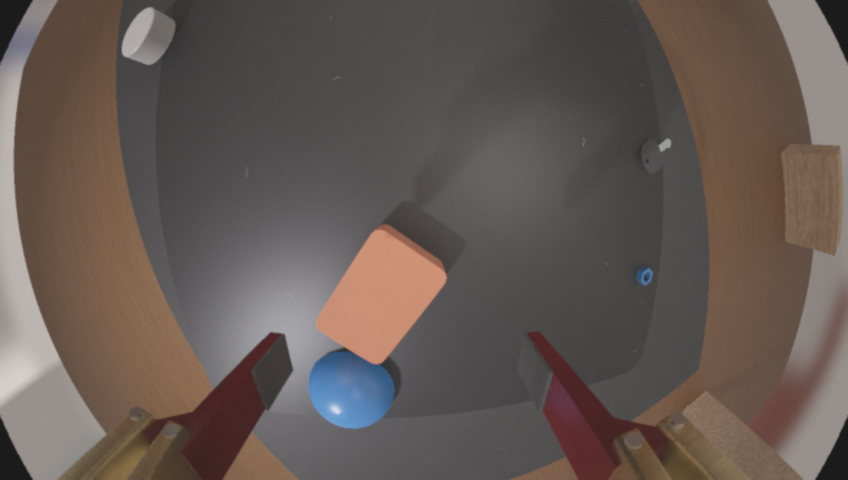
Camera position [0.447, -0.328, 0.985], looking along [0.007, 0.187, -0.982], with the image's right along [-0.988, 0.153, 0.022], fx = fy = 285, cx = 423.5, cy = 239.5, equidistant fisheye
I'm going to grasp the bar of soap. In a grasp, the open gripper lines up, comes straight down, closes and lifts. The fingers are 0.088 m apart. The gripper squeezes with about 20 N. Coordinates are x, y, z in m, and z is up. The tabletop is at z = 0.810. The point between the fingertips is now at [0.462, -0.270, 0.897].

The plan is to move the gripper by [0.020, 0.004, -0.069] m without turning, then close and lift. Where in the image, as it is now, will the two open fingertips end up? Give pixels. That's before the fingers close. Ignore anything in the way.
[307, 300] and [450, 301]

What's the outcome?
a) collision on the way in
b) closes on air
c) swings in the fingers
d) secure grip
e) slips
d

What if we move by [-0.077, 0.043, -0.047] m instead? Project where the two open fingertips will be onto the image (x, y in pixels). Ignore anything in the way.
[476, 354] and [605, 337]

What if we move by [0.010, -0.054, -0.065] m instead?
[298, 204] and [455, 200]

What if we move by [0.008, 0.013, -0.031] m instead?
[308, 342] and [485, 343]

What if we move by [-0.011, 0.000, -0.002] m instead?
[317, 348] and [544, 342]
